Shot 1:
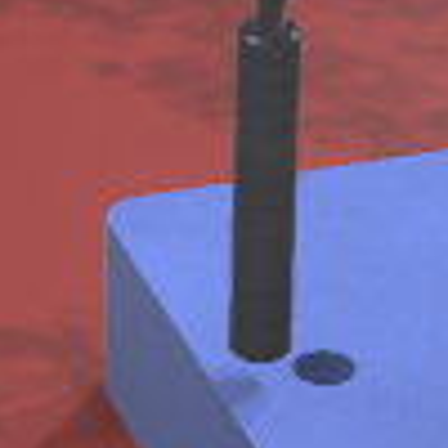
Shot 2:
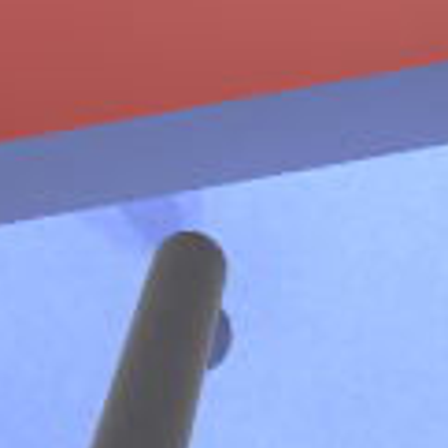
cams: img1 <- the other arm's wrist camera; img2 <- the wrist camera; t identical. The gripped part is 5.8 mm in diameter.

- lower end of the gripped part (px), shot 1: [259, 350]
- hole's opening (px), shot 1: [324, 367]
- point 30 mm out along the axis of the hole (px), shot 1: [335, 77]
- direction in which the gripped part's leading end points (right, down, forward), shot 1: [-0.03, 0.93, 0.37]
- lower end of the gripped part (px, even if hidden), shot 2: [189, 266]
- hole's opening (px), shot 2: [192, 334]
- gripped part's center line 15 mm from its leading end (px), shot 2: [162, 363]
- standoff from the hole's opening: 2 mm
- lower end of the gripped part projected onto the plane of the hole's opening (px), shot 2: [193, 253]
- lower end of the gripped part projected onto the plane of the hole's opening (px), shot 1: [259, 371]

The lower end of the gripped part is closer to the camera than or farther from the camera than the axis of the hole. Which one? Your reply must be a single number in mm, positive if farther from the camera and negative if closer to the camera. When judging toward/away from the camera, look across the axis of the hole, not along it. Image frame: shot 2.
-6

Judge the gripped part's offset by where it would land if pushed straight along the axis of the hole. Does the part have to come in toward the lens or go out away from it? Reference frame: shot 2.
out
